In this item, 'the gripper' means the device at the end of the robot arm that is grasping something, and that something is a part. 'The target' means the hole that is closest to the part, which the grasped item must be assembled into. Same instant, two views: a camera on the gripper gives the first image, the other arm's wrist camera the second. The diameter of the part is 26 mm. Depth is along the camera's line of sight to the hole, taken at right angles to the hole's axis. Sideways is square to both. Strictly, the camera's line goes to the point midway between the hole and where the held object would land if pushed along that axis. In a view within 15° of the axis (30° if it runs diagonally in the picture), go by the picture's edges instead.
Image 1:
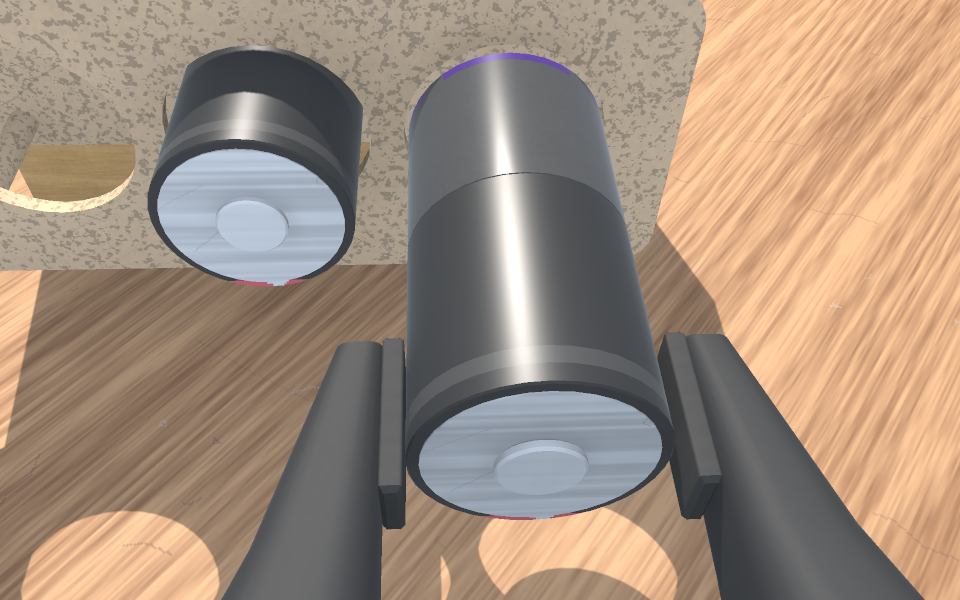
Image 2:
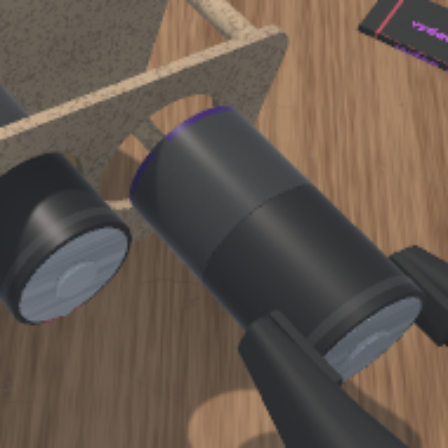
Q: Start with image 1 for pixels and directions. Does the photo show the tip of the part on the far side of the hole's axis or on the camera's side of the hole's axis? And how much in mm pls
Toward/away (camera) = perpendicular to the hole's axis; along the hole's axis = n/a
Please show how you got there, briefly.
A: Image 1: tip at (504, 135), hole at (504, 132)
Image 2: tip at (184, 159), hole at (160, 154)
Let g be the gap along the axis, d the offset away from image 1's camera, and s the offset to the right in image 1
s ≈ 0.1 mm
In image 1 it looks 0.3 mm out along the axis: 0.62 g + 0.78 d = 0.3
In image 2 it looks 3.9 mm out along the axis: 0.89 g + 0.39 d + 0.25 s = 3.9
Solving: g = 6.4 mm, d = -4.7 mm
So: 4.7 mm to the camera's side
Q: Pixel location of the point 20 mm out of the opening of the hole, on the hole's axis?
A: (514, 230)
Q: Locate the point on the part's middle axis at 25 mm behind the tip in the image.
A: (519, 271)
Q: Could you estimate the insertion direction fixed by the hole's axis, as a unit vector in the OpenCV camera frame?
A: [-0.05, -0.76, 0.65]
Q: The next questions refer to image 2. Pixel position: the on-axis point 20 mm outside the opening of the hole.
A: (224, 222)
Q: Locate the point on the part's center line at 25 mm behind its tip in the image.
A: (269, 247)
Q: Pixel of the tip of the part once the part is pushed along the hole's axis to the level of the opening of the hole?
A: (164, 138)
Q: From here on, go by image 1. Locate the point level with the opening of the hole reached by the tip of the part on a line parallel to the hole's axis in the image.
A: (501, 106)
